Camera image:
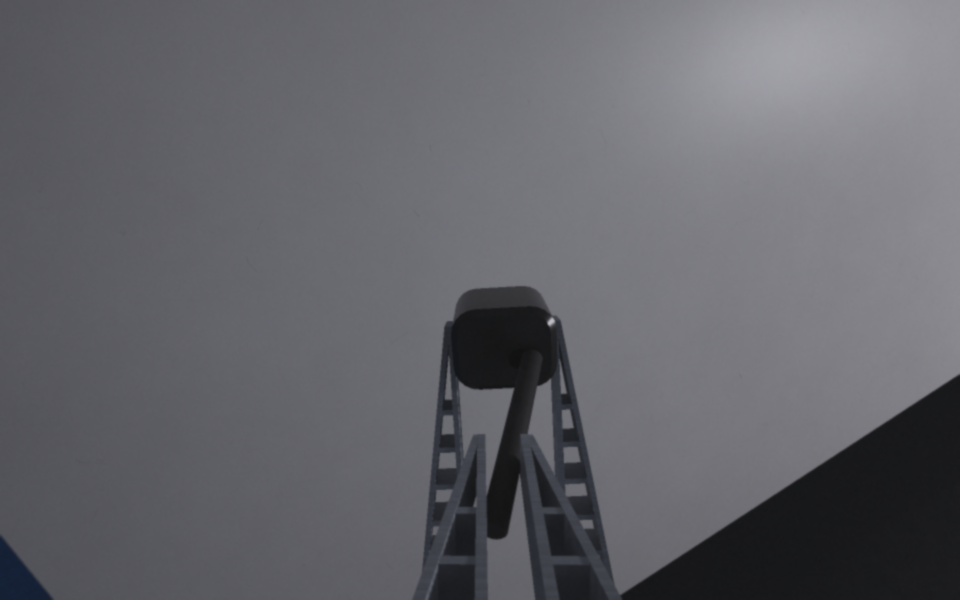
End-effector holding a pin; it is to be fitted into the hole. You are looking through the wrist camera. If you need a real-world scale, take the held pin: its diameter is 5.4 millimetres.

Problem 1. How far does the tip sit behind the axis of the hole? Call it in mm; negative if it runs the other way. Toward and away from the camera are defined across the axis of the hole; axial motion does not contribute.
-0.2
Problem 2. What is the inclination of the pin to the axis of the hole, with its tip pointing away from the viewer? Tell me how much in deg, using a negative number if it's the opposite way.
-14
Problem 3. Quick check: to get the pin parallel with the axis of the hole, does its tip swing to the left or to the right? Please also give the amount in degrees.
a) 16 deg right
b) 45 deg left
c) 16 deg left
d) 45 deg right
c
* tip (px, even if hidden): [532, 357]
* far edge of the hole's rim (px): [522, 369]
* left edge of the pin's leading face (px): [524, 357]
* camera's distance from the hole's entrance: 14.4 cm
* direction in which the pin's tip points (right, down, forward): [0.23, -0.50, 0.84]
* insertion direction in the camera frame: [0.02, -0.22, 0.97]
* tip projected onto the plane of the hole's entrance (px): [532, 355]
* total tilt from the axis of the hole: 21 deg
